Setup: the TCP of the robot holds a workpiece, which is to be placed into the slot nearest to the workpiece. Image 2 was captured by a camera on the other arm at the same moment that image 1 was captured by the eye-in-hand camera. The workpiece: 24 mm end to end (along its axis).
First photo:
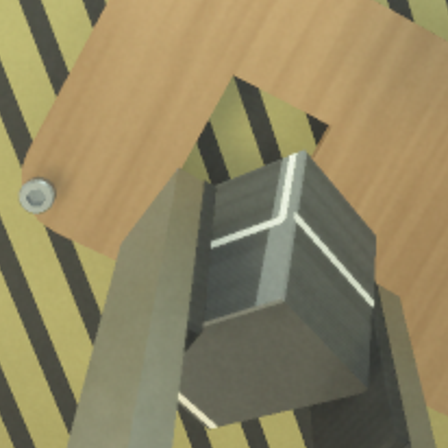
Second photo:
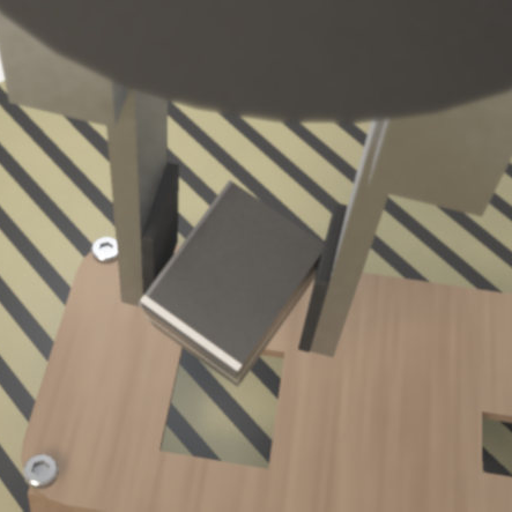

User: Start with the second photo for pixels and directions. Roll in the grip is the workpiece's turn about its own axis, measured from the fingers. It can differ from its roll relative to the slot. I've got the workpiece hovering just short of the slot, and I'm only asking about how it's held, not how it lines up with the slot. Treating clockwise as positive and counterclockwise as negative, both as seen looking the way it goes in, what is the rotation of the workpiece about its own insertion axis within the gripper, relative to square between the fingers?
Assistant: 21°
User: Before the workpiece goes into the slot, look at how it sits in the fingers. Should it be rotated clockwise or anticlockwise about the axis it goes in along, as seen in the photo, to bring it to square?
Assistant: It should be rotated anticlockwise.
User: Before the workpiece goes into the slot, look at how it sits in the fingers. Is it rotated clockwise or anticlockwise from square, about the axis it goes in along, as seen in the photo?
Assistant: It's rotated clockwise from square.
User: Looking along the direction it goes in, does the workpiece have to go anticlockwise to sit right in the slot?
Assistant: Yes
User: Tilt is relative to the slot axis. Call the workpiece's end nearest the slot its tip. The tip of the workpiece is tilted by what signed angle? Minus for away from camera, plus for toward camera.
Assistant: -28°
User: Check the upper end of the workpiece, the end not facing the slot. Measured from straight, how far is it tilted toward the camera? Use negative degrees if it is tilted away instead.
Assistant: 28°
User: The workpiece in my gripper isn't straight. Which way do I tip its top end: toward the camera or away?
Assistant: Away from the camera.
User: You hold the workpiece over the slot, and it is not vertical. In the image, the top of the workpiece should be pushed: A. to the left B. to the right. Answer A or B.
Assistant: B
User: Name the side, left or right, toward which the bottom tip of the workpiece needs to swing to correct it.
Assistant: left
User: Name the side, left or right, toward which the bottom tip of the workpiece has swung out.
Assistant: right
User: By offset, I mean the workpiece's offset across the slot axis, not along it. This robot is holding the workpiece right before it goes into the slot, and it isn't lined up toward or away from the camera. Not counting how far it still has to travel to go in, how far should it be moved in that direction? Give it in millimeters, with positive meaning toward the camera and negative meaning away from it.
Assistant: +3 mm
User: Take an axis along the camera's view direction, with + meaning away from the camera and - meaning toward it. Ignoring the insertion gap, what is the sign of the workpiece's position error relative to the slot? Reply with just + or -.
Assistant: +
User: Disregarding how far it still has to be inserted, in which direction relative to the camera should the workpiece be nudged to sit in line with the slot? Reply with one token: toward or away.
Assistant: toward
